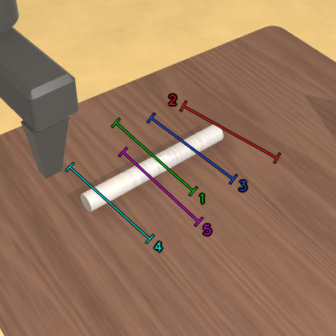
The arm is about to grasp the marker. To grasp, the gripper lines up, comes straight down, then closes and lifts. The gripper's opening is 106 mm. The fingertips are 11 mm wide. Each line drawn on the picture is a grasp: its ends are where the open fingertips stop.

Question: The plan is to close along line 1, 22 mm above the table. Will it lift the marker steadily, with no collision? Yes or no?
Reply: No
